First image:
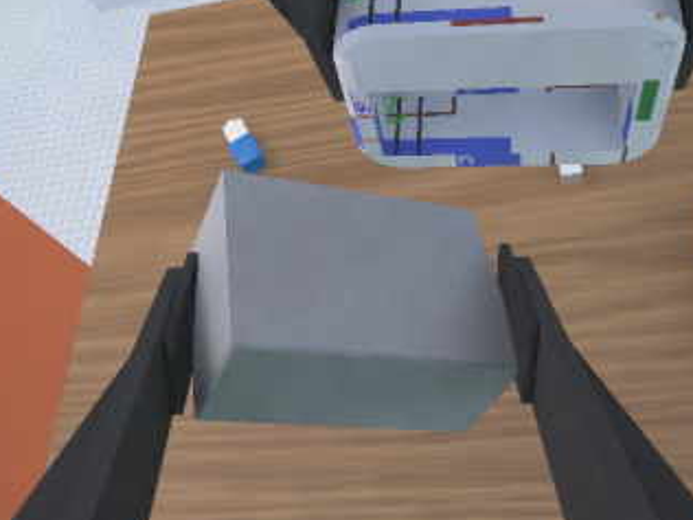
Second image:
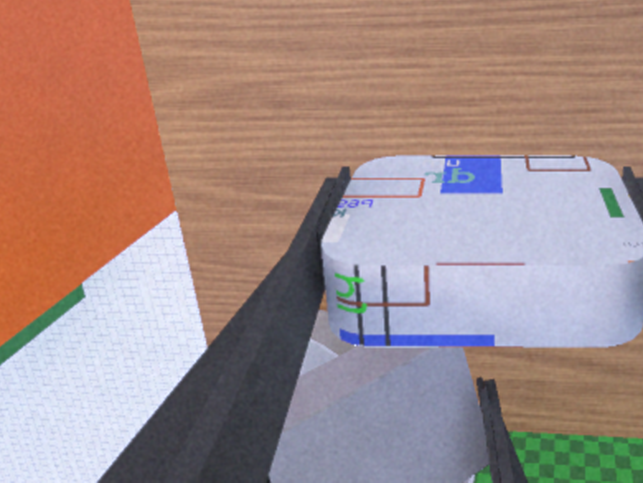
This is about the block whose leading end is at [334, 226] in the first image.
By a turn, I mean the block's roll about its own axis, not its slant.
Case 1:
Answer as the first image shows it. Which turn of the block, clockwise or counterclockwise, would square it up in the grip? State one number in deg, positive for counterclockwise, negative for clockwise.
+22
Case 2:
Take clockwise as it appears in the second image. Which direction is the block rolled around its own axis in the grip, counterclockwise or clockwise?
Counterclockwise
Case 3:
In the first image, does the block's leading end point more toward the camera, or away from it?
Away
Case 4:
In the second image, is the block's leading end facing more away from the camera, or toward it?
Toward
